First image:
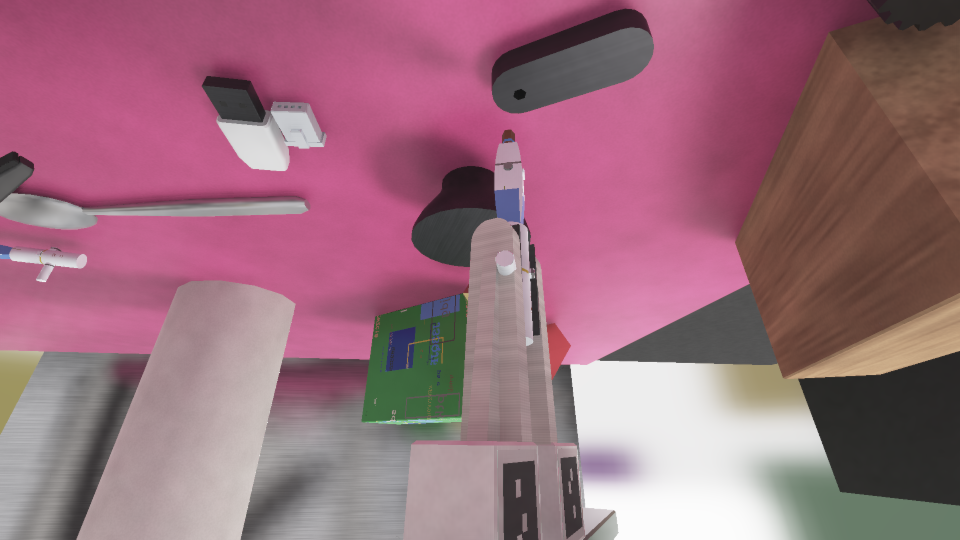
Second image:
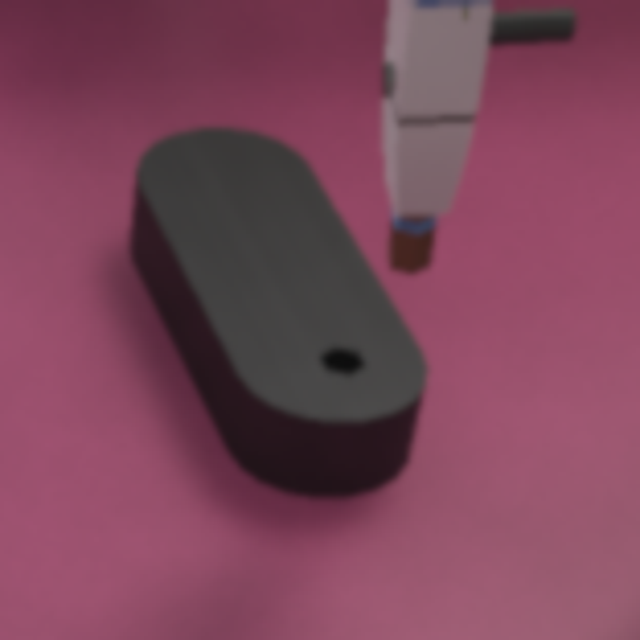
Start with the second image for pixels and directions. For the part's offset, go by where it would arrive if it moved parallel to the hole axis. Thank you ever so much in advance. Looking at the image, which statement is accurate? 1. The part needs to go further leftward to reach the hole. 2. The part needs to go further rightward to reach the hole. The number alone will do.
1
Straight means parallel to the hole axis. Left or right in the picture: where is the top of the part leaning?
Left
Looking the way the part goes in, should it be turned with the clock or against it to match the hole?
Against it
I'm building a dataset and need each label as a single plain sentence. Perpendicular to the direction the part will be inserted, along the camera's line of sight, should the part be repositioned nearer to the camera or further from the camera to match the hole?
It should be repositioned further from the camera.
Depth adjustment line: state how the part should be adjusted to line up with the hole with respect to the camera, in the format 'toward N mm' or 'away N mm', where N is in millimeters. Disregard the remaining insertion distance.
away 3.1 mm
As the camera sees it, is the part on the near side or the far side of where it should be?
the near side
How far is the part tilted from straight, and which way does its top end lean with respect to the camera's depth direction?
2 degrees, top end toward the camera
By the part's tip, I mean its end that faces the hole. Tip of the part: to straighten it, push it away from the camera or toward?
Toward
